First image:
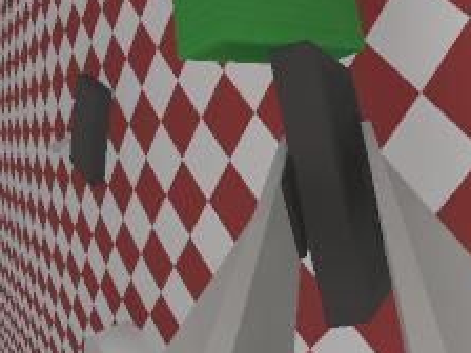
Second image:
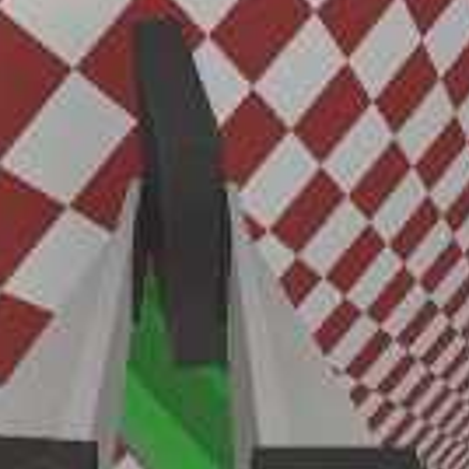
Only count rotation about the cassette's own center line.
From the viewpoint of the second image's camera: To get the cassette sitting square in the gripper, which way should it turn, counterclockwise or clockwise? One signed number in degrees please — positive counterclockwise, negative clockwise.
-11.9
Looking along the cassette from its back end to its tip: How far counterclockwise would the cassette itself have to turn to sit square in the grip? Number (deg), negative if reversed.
-11.9
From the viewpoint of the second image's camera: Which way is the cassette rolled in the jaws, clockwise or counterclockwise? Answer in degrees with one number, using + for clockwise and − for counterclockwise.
-11.9
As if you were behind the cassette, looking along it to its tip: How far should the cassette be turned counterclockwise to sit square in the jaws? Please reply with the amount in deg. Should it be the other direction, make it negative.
-11.9
